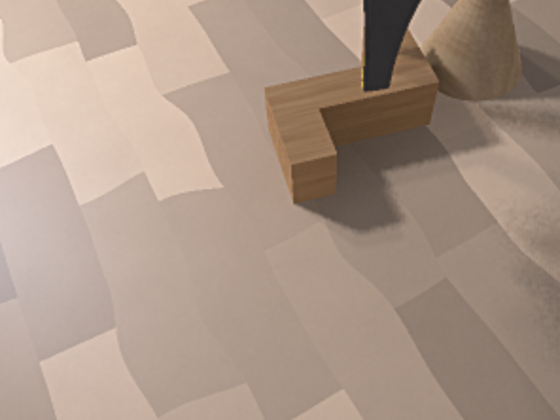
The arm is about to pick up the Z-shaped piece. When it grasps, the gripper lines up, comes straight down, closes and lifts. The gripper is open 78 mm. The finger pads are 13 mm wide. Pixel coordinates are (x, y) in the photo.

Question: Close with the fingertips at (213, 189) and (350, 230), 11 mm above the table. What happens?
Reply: The fingers miss it, and close on air.
